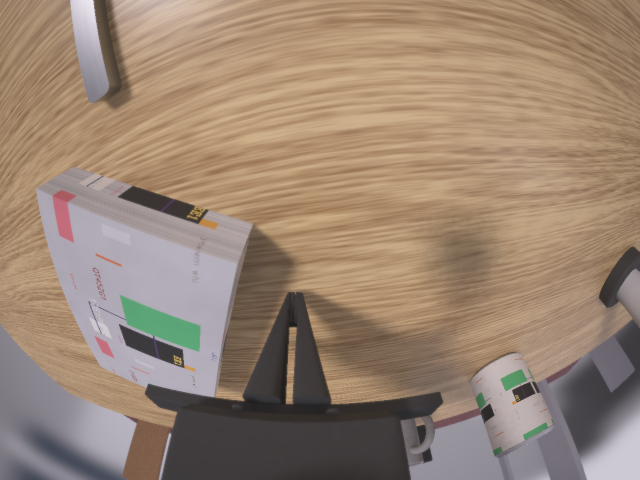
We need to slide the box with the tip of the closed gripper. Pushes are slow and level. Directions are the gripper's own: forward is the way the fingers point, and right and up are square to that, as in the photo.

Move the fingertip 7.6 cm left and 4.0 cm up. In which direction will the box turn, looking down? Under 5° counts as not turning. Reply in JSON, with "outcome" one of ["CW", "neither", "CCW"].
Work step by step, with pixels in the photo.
The push goes from (295, 294) to (156, 234).
In the photo, it goes mostly left.
The center of mass is at (143, 322). Projected to the push's height, it's at (149, 312).
The push's line passes above the center of mass.
Pushing left, above the center of mass, turns it counterclockwise.
Answer: {"outcome": "CCW"}
